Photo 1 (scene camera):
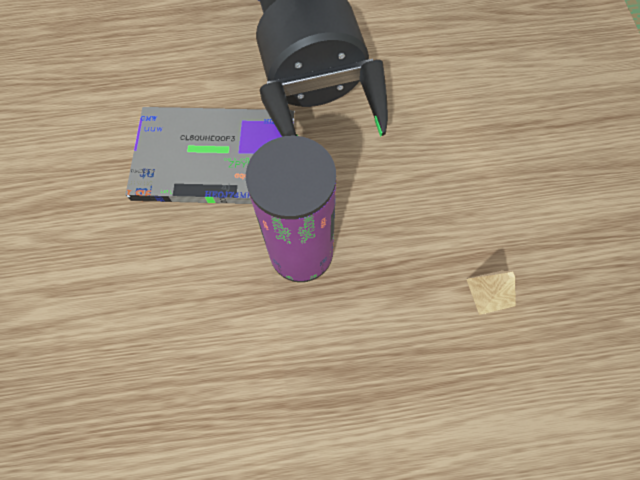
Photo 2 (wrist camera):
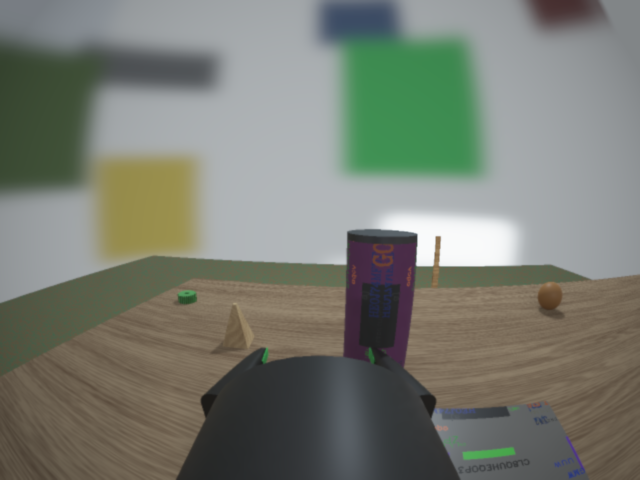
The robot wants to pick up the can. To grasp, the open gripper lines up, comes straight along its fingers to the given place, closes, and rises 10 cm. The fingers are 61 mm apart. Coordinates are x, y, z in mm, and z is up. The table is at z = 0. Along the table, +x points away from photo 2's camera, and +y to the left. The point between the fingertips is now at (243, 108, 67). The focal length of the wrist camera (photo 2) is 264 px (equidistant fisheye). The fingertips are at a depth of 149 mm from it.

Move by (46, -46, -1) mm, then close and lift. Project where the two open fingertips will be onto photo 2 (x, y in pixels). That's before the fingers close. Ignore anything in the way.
(338, 321) and (414, 318)

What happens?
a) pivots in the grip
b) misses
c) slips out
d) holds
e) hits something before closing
d

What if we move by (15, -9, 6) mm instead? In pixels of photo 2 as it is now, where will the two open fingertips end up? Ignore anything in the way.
(285, 332) and (379, 331)

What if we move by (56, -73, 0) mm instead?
(371, 315) and (439, 310)

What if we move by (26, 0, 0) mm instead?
(274, 332) and (362, 332)

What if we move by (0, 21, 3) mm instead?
(234, 345) and (334, 348)

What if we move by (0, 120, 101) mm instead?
(99, 191) and (166, 184)

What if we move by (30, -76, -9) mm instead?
(381, 340) and (454, 333)

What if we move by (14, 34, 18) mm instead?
(220, 312) and (313, 316)
